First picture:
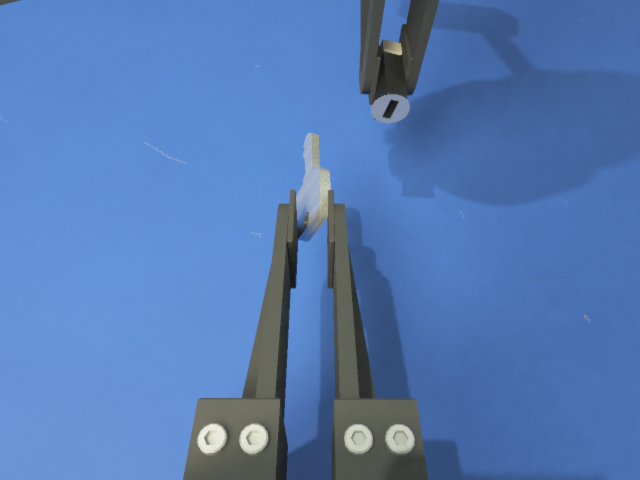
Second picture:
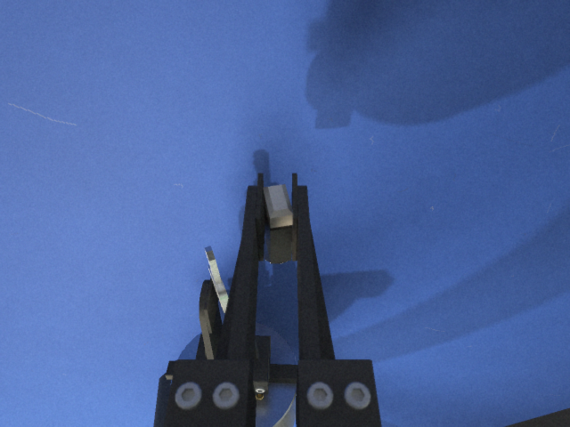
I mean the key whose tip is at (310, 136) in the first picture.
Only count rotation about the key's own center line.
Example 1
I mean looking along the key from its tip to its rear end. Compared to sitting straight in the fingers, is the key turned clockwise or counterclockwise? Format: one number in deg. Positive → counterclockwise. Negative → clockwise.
25.4
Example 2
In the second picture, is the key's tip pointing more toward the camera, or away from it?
toward
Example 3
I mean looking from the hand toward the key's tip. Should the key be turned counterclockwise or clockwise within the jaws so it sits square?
counterclockwise
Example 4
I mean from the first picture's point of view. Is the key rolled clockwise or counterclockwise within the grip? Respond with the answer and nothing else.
clockwise
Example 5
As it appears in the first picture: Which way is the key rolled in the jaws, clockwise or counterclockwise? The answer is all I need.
clockwise
